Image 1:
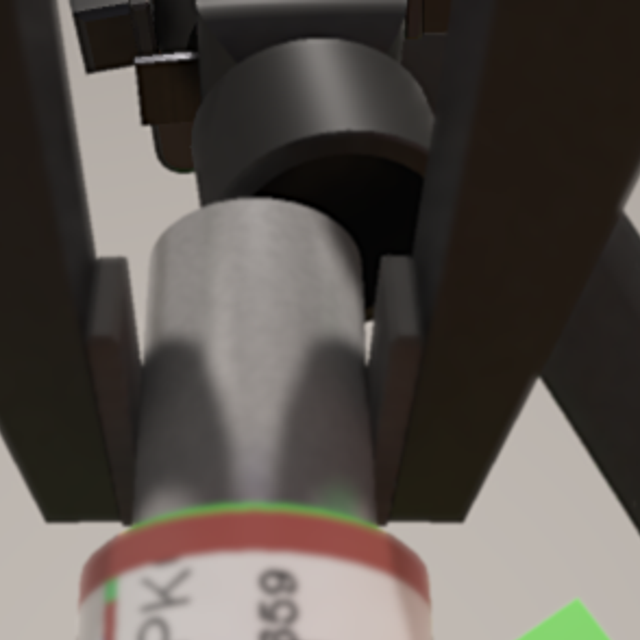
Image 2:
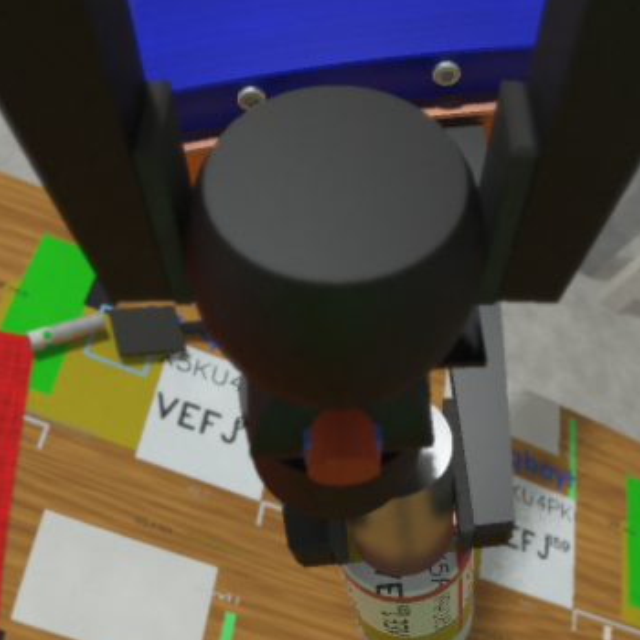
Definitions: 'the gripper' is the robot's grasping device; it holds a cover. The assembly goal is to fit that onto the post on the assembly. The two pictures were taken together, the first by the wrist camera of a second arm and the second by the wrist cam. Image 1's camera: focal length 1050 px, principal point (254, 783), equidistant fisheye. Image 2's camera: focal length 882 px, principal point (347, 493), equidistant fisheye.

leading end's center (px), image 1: (341, 239)
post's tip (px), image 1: (254, 270)
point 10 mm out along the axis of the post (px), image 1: (254, 181)
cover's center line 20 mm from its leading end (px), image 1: (303, 107)
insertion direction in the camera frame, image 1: [0.00, 0.98, -0.22]
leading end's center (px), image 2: (334, 440)
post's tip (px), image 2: (390, 443)
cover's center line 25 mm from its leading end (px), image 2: (334, 339)
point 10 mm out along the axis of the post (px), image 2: (384, 402)
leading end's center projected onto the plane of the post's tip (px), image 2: (339, 457)
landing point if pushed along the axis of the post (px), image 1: (343, 280)
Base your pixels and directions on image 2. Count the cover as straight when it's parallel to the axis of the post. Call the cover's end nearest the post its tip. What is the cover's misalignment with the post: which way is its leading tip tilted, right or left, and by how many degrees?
Left, 6 degrees
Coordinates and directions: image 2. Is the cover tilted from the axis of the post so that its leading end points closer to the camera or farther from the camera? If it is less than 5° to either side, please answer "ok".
farther
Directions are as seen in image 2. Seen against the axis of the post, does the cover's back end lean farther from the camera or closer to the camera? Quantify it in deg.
8° closer
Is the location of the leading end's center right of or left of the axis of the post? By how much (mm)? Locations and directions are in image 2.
7 mm left
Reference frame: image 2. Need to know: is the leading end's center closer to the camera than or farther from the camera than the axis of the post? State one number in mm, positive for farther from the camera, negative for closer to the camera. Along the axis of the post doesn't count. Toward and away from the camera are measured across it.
-1
